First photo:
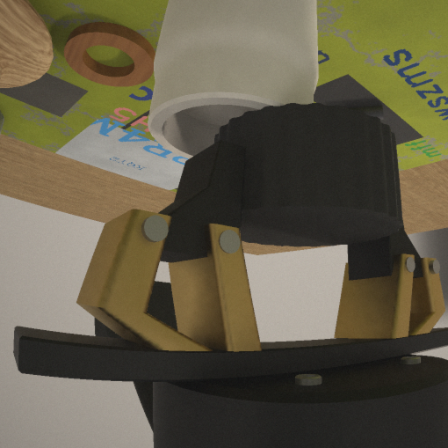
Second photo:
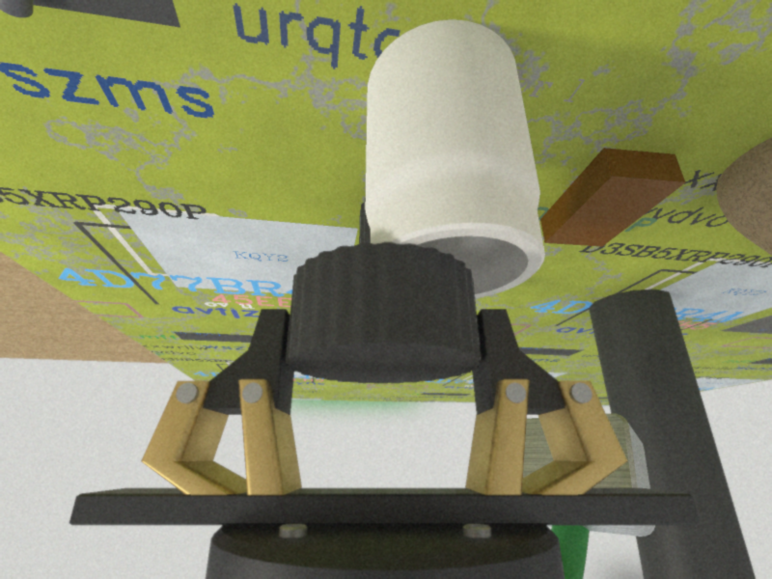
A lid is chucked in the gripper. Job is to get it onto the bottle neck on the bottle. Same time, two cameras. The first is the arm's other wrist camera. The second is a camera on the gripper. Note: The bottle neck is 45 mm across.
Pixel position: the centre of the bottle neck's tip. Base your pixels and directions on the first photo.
(230, 138)
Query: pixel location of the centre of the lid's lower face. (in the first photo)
(305, 147)
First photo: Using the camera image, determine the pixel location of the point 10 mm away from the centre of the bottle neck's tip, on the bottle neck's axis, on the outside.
(227, 173)
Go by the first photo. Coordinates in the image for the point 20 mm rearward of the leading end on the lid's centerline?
(305, 217)
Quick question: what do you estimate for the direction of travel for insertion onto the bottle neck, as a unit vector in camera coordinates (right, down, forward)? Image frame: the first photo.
[0.00, -0.92, 0.39]
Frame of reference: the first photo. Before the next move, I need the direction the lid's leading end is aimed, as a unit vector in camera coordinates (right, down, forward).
[0.00, -0.92, 0.39]
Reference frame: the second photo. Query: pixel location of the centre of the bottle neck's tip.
(454, 271)
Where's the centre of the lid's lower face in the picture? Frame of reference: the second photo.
(383, 285)
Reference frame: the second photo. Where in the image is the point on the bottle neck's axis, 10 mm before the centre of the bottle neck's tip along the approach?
(457, 306)
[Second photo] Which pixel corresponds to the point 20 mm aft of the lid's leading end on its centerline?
(383, 354)
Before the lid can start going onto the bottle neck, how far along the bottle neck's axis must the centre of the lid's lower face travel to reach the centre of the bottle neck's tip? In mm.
0.1 mm
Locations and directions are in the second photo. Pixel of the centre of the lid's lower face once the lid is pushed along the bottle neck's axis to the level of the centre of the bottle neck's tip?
(383, 285)
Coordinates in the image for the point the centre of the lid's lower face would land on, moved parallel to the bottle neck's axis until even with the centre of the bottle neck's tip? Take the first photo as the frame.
(305, 147)
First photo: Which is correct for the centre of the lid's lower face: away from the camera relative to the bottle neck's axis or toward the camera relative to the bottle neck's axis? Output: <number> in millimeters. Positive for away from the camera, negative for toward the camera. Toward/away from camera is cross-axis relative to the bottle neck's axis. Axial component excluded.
+4.1
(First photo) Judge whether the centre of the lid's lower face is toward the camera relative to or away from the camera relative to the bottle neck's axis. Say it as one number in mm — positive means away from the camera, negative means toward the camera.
+4.1
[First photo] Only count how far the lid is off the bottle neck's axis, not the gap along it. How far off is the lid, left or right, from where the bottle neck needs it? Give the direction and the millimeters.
20.6 mm right
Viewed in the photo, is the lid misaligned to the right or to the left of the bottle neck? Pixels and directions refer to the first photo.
Right
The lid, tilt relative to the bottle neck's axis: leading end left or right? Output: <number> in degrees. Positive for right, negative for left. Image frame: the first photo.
0
